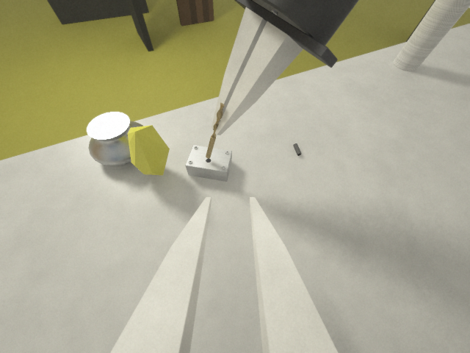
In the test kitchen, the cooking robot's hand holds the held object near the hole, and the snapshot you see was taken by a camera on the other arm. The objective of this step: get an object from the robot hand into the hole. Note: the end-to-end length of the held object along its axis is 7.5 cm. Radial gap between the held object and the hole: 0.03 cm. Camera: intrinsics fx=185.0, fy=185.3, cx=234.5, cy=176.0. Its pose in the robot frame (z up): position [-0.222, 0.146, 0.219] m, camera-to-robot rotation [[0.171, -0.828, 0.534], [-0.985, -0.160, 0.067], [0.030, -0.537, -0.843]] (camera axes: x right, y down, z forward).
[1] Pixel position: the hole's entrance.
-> (208, 160)

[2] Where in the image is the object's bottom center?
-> (207, 157)

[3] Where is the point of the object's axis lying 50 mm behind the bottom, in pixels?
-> (216, 125)

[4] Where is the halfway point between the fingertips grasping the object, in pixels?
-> (215, 132)

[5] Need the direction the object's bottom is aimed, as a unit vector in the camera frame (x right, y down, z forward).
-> [-0.30, 0.62, 0.72]

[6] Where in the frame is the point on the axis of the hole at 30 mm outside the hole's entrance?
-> (206, 145)

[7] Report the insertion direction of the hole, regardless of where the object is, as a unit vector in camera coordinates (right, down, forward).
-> [-0.03, 0.54, 0.84]

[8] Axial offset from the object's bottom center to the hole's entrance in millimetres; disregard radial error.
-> 6.4 mm

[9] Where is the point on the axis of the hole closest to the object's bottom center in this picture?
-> (207, 157)

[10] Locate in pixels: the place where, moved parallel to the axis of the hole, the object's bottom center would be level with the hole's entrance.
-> (208, 160)

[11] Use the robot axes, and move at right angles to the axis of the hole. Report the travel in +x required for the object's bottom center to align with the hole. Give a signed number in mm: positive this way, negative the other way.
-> -0.7

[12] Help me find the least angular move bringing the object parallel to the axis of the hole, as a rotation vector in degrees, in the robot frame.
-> [-14, -10, 0]

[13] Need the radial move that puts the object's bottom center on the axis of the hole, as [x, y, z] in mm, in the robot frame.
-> [-0.7, -0.2, 0.0]

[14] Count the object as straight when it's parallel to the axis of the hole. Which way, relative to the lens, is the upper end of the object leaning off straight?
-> Away from the lens

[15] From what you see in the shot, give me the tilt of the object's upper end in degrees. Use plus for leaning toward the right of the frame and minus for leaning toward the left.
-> 17°

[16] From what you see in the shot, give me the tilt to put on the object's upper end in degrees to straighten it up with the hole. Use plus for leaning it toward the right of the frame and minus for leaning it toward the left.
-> -17°
